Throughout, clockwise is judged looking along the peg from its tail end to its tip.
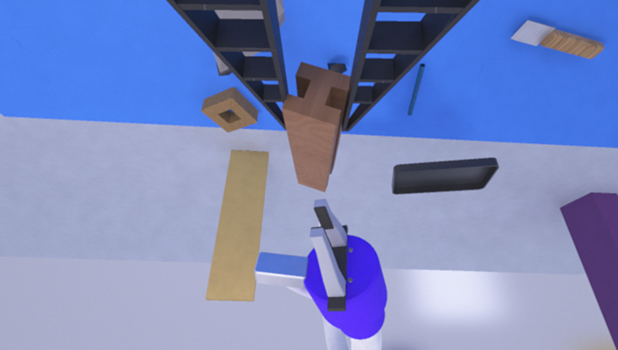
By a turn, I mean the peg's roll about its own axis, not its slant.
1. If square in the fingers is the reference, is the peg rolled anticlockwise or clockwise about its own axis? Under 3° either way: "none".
Clockwise
